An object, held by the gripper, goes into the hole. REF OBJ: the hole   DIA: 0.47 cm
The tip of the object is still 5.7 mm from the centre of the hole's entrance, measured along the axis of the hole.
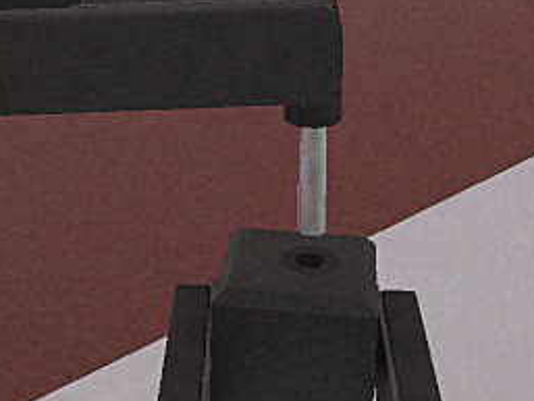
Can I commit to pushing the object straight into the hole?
No. Tilt the object's tail end 2 degrees right, pivoting on its tip. Move the object 2.6 mm away from the camera. Then guide it straight in.

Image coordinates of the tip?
(311, 233)

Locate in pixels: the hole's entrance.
(310, 260)

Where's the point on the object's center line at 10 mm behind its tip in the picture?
(312, 170)

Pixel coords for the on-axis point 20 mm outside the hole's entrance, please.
(315, 137)

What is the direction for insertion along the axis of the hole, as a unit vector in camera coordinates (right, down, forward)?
[-0.03, 0.98, 0.21]

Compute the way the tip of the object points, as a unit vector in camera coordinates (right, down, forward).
[0.01, 0.98, 0.20]

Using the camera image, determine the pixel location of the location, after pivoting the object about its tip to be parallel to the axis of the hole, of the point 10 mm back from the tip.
(314, 170)

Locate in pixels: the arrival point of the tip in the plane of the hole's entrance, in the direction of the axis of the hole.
(310, 268)
